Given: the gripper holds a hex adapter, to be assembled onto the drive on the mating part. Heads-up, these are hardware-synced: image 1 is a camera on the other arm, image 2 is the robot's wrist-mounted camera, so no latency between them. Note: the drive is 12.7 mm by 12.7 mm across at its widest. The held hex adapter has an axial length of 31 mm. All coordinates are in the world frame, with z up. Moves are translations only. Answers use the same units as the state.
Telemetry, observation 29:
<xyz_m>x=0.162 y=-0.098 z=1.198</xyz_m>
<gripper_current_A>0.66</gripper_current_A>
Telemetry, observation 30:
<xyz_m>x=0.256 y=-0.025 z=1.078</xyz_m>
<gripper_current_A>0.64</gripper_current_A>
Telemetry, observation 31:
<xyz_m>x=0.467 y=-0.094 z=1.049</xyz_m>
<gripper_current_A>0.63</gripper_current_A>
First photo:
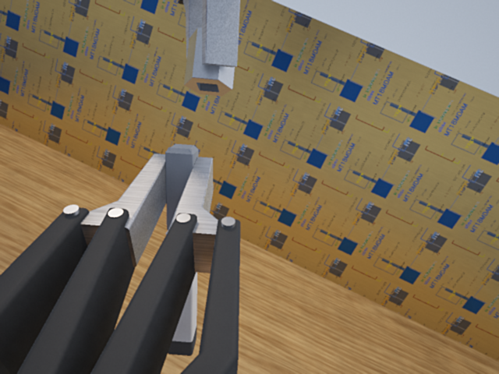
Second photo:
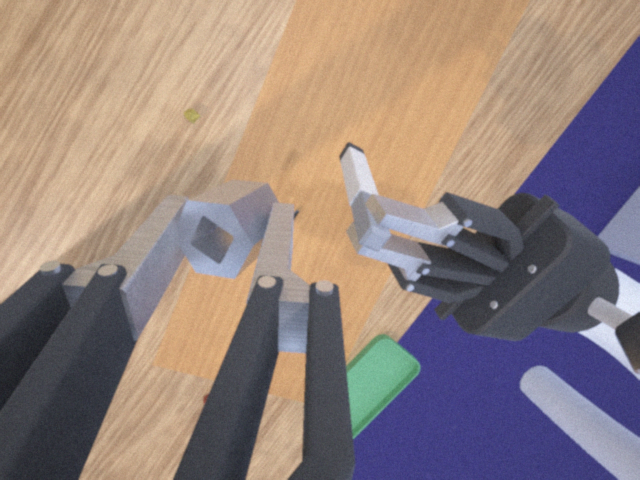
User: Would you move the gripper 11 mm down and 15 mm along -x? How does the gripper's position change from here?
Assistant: x=-0.015 y=0.000 z=-0.011

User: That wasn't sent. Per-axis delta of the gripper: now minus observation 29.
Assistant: x=0.305 y=0.004 z=-0.149
